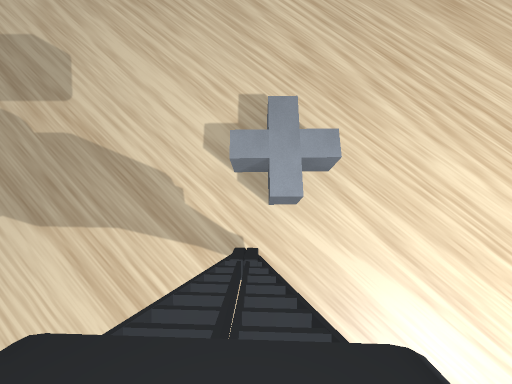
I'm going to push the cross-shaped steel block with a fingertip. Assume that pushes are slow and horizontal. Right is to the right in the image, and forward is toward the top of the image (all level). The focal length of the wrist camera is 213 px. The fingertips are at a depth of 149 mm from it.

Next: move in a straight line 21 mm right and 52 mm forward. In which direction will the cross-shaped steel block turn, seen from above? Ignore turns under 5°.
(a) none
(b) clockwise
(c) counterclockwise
a

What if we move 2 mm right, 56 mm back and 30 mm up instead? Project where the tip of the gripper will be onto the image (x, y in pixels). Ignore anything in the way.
(244, 374)
